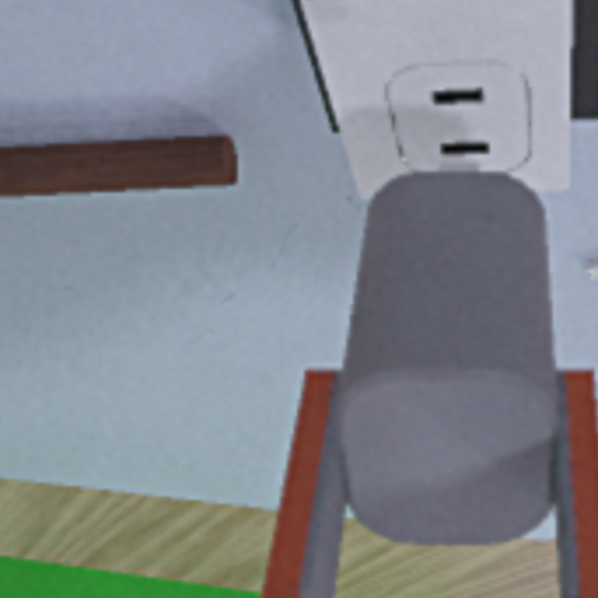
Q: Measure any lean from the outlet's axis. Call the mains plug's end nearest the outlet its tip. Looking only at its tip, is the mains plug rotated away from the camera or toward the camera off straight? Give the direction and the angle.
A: Away from the camera, 22°
